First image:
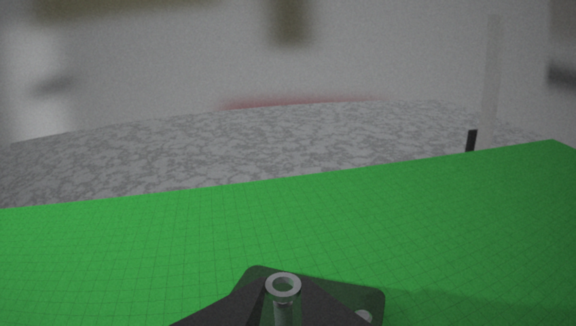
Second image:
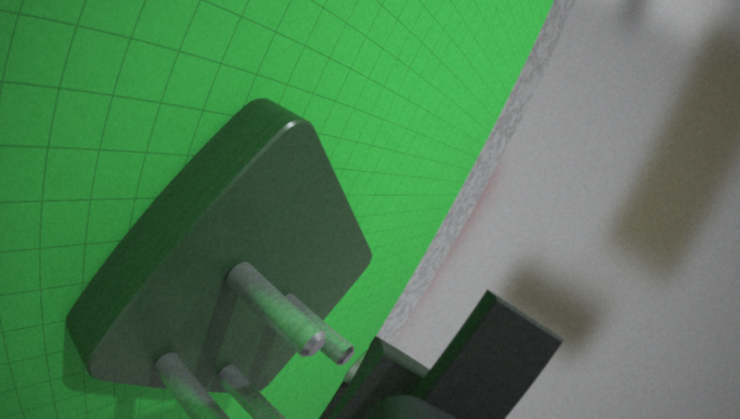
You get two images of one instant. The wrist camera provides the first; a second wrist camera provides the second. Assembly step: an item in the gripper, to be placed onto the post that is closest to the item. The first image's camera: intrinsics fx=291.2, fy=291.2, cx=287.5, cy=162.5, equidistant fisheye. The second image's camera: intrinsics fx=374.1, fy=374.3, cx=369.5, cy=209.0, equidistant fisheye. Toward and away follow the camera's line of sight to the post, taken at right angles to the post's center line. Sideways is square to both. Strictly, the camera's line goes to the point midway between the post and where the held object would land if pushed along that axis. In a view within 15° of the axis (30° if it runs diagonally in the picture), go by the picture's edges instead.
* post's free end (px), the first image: [282, 299]
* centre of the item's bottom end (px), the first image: [283, 290]
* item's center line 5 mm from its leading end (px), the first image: [283, 284]
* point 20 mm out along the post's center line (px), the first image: [281, 274]
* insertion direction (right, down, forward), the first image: [0.02, 0.92, 0.38]
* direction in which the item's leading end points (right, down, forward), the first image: [-0.01, 0.93, 0.36]
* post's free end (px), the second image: [348, 358]
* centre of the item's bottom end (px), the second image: [358, 363]
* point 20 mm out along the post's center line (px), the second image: [385, 387]
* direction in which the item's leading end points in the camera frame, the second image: [-0.76, -0.54, 0.37]
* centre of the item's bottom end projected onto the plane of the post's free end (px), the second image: [350, 357]
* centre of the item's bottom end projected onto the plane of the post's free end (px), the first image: [283, 295]

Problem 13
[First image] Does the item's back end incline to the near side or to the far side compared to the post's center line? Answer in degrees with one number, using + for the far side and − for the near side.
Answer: 2

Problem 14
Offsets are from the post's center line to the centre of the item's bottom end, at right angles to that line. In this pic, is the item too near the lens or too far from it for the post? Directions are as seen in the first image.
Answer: Too far

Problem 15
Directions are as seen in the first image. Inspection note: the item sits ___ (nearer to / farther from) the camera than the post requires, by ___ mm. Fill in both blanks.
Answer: Farther from, 3 mm
